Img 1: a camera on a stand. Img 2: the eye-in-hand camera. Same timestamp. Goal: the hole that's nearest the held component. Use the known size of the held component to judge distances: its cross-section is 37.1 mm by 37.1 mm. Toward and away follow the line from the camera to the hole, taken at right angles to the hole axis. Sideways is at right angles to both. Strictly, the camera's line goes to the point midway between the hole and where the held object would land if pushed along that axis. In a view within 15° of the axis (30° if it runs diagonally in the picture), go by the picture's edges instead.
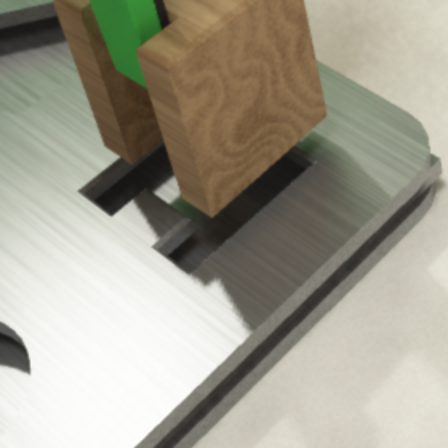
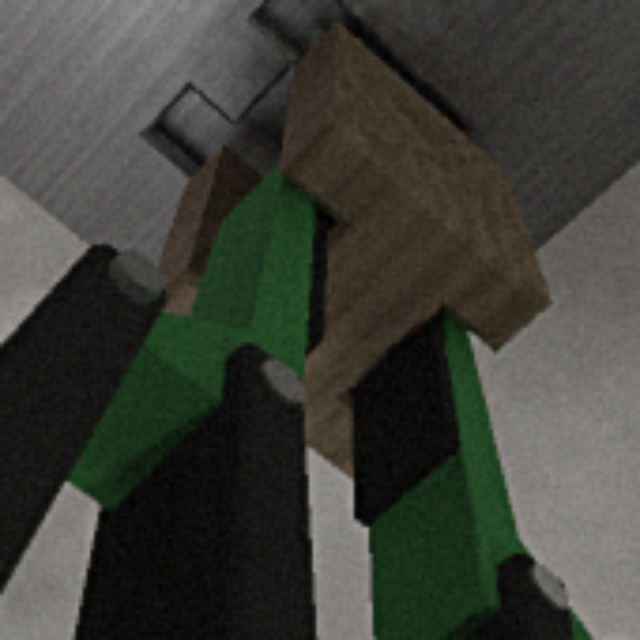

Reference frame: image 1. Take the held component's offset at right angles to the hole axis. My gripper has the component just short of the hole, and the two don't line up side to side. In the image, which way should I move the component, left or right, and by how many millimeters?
Left, 7.1 mm
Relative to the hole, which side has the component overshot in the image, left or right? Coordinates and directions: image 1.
Right
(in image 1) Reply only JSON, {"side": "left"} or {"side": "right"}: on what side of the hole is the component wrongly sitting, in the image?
{"side": "right"}
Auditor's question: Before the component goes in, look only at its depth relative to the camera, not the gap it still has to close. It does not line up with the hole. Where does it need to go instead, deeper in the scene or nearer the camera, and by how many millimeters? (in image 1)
Nearer the camera, 4.5 mm
